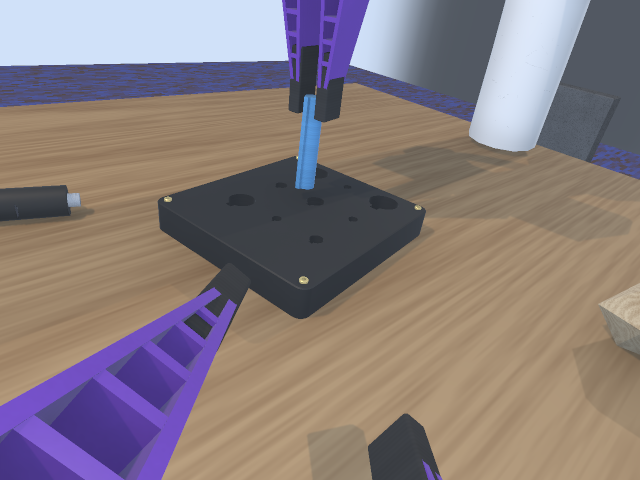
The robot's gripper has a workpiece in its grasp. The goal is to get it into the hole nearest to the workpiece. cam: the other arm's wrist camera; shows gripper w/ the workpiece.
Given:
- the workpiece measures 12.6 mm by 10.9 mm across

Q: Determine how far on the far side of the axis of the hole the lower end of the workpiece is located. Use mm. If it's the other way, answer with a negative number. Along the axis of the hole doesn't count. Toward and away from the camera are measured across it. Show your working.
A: Tip at (304, 186), hole at (315, 201)
Gap along the axis ≈ 7.2 mm
Pushed straight in, it lands at (303, 196)
Its miss has a component of 2.9 px to the far side
Scale that way ≈ 0.72 px/mm
Offset = 2.9 / 0.72 = 4.0 mm
Answer: +4.0

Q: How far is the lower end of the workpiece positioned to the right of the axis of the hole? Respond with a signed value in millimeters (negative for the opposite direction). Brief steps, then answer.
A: Tip at (304, 186), hole at (315, 201)
Gap along the axis ≈ 7.2 mm
Pushed straight in, it lands at (303, 196)
Its miss has a component of 12.3 px left
Scale that way ≈ 1.64 px/mm
Offset = 12.3 / 1.64 = 7.5 mm
Answer: -7.5

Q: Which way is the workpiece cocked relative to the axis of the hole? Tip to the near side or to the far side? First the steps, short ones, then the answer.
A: If it were straight, the workpiece would be seen about 66° from end-on
It's seen about 70° from end-on
Its tail end leans 70 - 66 = 4° to the far side, so its tip points to the near side
Answer: Near side

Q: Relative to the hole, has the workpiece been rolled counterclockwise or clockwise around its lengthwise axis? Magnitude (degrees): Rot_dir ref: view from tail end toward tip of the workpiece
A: 2 degrees clockwise
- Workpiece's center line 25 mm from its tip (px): (309, 145)
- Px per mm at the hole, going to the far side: 0.7
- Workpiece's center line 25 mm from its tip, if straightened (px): (309, 146)
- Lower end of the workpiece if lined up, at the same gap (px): (316, 190)
